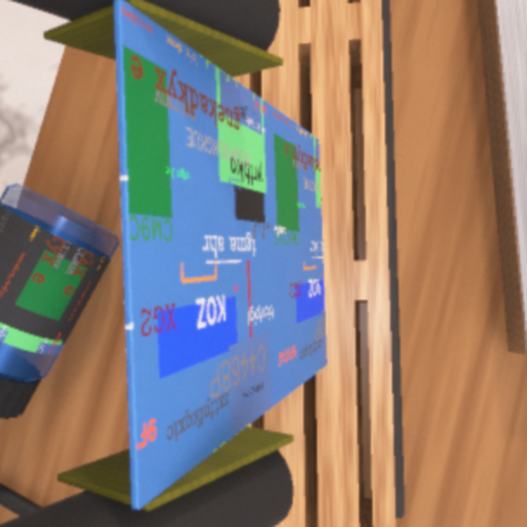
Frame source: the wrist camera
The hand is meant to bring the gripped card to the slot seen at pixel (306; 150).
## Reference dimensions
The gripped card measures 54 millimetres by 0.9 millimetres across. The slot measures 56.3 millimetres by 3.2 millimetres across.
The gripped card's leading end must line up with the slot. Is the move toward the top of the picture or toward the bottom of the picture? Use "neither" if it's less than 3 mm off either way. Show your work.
Leading end at [321, 252], slot at [306, 150]
Gap along the axis ≈ 4.2 mm
Pushed straight in, it lands at [323, 253]
Its miss has a component of 103.7 px toward the bottom of the picture
Scale that way ≈ 3.96 px/mm
Offset = 103.7 / 3.96 = 26.2 mm
Answer: up
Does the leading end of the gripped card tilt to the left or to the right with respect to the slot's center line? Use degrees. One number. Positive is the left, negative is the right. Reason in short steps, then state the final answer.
Leading end at [321, 252]
50 mm back along its center line: [247, 252]
If it were straight, that would be at [291, 220]
The difference has a component of 44.7 px to the left
At about 6.12 px/mm, that's 44.7 / 6.12 = 7.3 mm
Its back end leans asin(7.3 / 50) = 8° that way, so its leading end points to the right
Answer: -8
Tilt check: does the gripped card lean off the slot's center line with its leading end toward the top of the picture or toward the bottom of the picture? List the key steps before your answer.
Leading end at [321, 252]
50 mm back along its center line: [247, 252]
If it were straight, that would be at [291, 220]
The difference has a component of 30.8 px toward the bottom of the picture
At about 6.18 px/mm, that's 30.8 / 6.18 = 5.0 mm
Its back end leans asin(5.0 / 50) = 6° that way, so its leading end points toward the top of the picture
Answer: up
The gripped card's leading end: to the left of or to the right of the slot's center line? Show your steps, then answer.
Leading end at [321, 252], slot at [306, 150]
Gap along the axis ≈ 4.2 mm
Pushed straight in, it lands at [323, 253]
Its miss has a component of 16.7 px to the right
Scale that way ≈ 3.99 px/mm
Offset = 16.7 / 3.99 = 4.2 mm
Answer: right
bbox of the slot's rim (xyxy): [298, 42, 314, 262]
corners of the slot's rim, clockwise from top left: [298, 43], [310, 42], [314, 261], [301, 262]
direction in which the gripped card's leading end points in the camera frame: [0.30, -0.01, 0.95]
